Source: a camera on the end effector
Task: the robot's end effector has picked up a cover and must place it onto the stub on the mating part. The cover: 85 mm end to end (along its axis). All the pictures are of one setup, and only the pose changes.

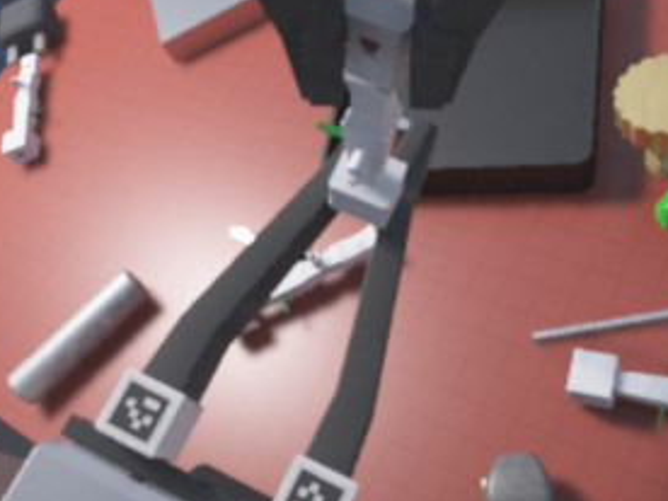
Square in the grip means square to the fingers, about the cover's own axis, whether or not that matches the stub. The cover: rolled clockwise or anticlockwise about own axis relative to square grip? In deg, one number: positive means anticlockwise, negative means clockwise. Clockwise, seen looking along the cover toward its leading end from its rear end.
-22
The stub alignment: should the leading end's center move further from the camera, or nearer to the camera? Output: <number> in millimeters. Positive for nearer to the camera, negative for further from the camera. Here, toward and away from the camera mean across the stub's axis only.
-25.3
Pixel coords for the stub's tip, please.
[399, 122]
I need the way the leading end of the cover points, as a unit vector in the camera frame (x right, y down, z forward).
[-0.01, 0.33, 0.94]

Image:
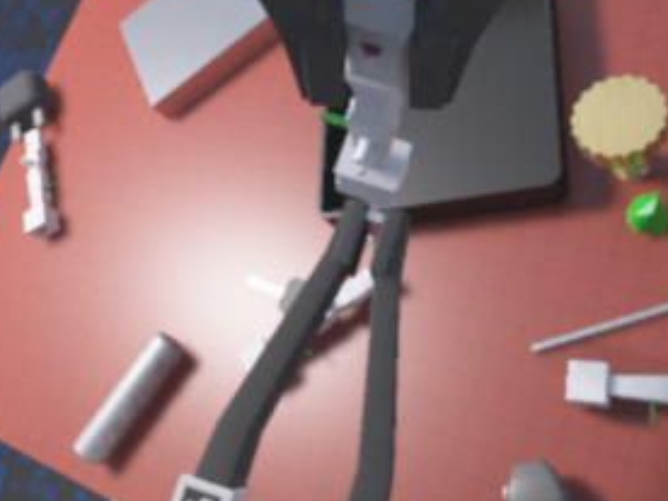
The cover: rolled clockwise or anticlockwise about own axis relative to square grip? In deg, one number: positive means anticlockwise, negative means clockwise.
-17
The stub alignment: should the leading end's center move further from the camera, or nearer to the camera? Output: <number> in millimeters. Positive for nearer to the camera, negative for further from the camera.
-1.2
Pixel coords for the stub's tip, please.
[375, 216]
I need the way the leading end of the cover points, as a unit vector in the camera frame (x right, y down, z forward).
[0.02, 0.25, 0.97]

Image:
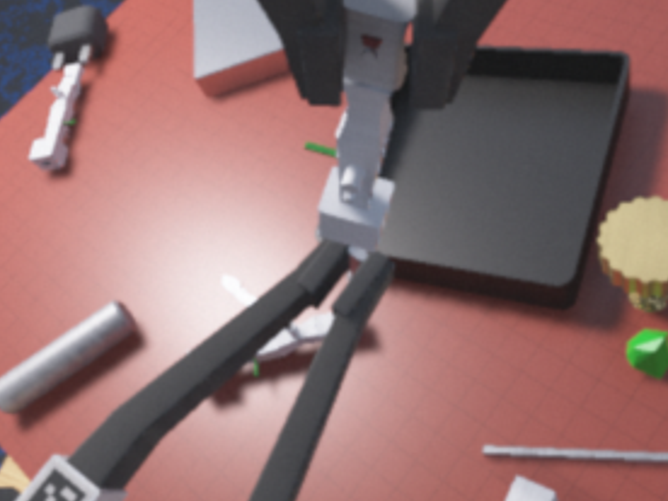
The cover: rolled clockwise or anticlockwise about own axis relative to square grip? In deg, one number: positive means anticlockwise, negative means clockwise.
-14
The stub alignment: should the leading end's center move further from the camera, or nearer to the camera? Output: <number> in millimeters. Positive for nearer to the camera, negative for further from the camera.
1.3
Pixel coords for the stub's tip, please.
[357, 252]
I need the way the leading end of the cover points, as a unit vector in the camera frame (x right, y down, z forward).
[-0.05, 0.43, 0.90]

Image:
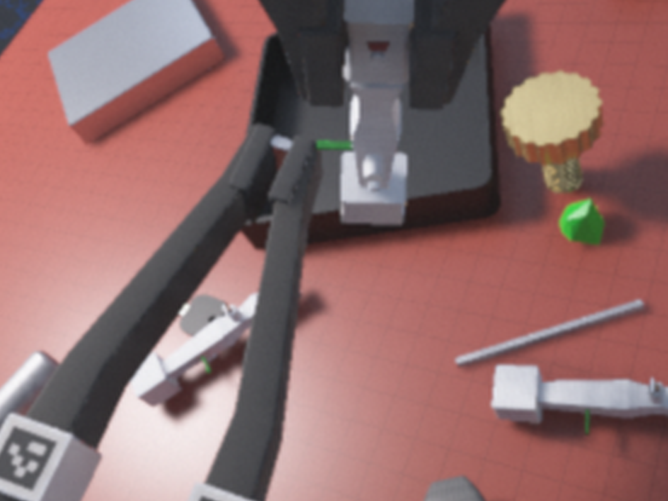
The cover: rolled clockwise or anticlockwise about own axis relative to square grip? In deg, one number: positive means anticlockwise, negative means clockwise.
0
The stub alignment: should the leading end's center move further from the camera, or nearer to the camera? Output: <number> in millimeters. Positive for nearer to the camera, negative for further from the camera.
-22.6
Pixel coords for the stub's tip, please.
[281, 142]
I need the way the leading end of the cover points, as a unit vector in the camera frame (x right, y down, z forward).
[0.02, 0.34, 0.94]
